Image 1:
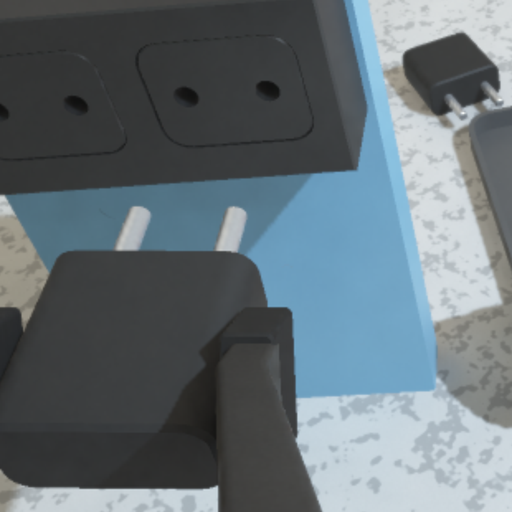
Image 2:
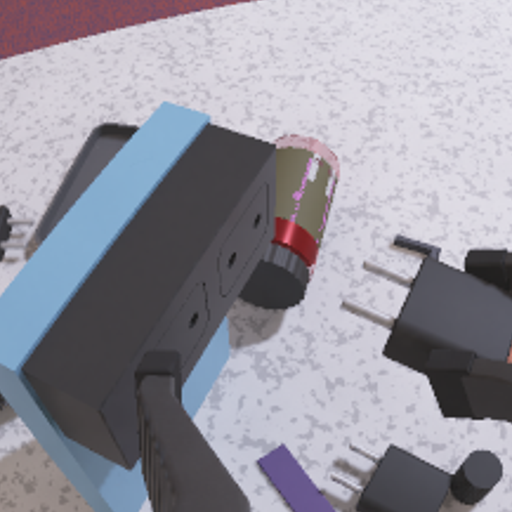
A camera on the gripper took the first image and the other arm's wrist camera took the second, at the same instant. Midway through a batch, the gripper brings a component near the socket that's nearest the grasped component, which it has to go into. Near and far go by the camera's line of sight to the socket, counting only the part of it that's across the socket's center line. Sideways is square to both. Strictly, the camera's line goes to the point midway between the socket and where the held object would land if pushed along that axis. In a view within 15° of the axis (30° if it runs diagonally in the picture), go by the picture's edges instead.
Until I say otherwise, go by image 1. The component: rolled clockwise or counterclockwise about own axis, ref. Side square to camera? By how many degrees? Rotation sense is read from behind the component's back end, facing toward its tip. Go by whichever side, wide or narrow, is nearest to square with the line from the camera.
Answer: Counterclockwise, 25°
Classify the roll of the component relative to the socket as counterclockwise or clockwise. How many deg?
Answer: Clockwise, 5°
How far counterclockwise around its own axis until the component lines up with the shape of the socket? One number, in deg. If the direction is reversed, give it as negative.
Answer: +5
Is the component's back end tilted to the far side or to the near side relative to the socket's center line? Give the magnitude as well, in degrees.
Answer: Far side, 3°
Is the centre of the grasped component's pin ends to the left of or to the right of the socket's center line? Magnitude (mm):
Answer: Right, 0.9 mm
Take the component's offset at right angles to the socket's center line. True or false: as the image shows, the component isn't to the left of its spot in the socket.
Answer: True
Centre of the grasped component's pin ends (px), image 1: [188, 212]
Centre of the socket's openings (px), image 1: [226, 94]
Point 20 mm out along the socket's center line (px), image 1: [207, 148]
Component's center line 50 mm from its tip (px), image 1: [114, 433]
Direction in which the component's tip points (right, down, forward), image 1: [0.01, -0.70, 0.71]
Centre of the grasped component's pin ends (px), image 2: [353, 282]
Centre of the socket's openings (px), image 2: [244, 240]
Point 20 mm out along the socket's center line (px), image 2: [298, 261]
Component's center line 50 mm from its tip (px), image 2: [492, 343]
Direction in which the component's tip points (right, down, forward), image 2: [-0.89, -0.40, 0.22]
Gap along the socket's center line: 39.8 mm
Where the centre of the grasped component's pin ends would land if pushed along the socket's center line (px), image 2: [245, 240]
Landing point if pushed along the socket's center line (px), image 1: [230, 95]
